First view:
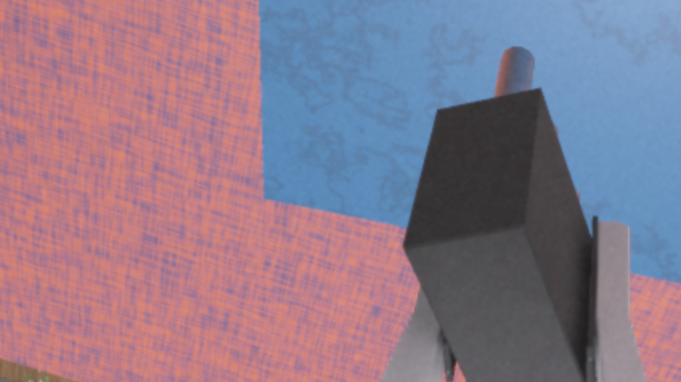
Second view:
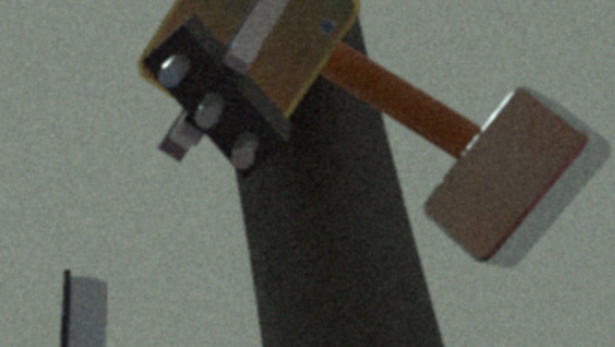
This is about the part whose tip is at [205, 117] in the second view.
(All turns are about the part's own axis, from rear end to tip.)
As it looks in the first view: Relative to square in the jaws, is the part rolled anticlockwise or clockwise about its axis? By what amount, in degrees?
16° anticlockwise
